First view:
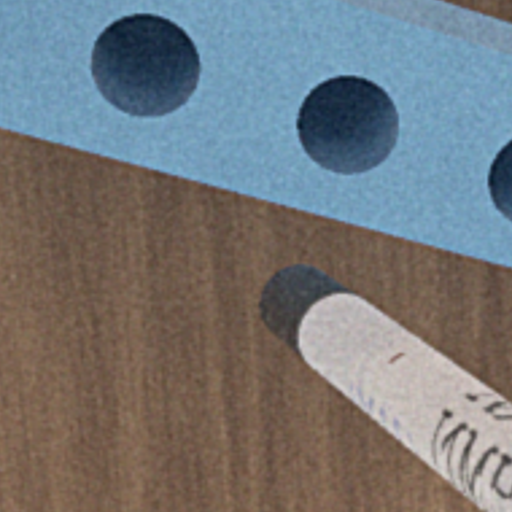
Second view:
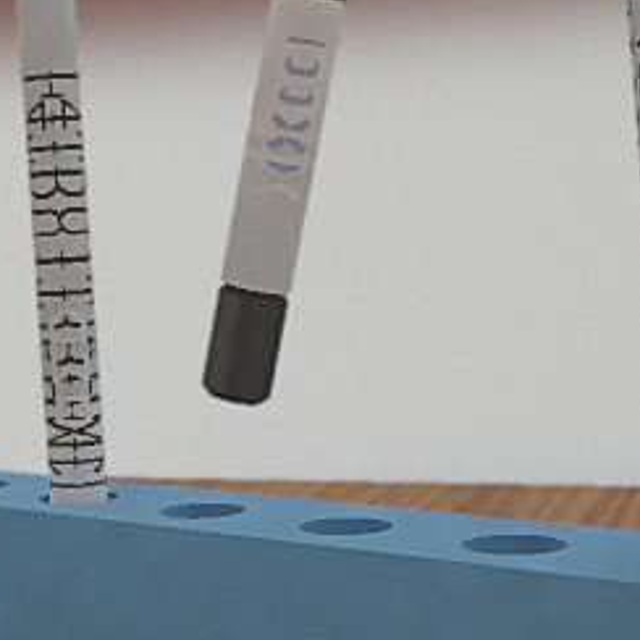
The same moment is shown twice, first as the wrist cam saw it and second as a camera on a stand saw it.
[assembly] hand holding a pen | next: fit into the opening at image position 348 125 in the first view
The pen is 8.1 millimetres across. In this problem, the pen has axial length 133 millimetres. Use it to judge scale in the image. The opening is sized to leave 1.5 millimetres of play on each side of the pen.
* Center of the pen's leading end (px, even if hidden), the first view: [294, 300]
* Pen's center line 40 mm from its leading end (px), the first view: [447, 417]
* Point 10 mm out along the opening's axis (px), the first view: [356, 142]
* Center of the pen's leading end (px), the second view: [234, 398]
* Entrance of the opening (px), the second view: [345, 526]
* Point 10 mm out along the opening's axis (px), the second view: [338, 442]
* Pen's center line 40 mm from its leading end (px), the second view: [299, 54]
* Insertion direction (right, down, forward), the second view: [0.06, 1.00, -0.04]
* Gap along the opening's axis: 17.2 mm
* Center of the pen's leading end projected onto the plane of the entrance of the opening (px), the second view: [245, 548]
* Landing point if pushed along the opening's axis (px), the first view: [286, 259]
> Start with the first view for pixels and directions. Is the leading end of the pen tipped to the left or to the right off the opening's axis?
Left
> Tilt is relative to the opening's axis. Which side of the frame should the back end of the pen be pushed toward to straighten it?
Left
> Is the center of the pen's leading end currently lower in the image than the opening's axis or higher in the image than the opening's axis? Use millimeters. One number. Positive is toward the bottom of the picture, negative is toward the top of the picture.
14.7
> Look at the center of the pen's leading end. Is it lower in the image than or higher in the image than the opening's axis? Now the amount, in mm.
Lower, 14.7 mm
